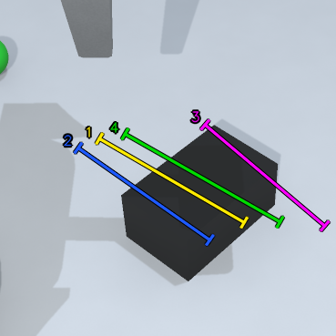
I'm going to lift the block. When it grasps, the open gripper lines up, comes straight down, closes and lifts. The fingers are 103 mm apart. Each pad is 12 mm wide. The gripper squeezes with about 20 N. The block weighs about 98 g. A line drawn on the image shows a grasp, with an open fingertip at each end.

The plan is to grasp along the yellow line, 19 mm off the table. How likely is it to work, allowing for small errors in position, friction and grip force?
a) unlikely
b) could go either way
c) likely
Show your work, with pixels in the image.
Open fingertips: (99, 138) and (244, 222)
Way in: clear.
The fingers overlap it by 14 mm from their tips.
Width at the pads: 46 mm
Once gripped, the pads press on it head-on.
Weight: about 98 g
Center of mass: (201, 200), 1 mm horizontally from the middle of where it's gripped
The pads can hold that.
Answer: c
